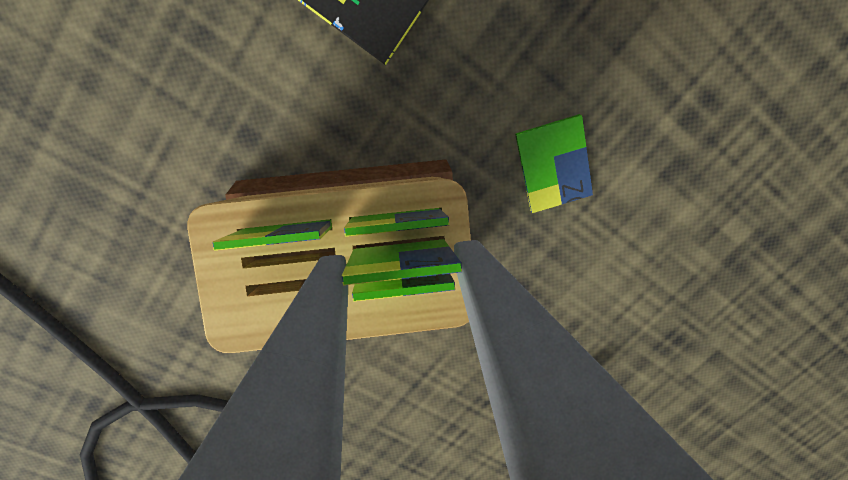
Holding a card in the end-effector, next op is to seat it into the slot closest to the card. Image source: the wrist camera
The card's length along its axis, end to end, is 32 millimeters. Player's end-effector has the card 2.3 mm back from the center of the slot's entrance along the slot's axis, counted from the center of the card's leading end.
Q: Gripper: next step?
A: It's lined up and straight, so slide it straight in.
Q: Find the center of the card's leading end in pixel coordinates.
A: (399, 247)
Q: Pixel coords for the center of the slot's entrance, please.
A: (399, 246)
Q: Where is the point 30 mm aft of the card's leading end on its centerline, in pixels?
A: (402, 271)
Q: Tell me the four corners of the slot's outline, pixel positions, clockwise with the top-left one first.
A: (352, 245), (444, 235), (445, 246), (353, 256)
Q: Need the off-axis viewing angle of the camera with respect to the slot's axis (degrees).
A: 9 degrees
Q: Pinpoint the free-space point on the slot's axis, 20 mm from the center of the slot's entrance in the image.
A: (400, 260)
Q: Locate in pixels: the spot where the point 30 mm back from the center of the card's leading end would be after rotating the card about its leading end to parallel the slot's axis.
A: (401, 271)
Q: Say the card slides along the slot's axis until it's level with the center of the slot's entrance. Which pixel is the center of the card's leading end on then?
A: (399, 246)
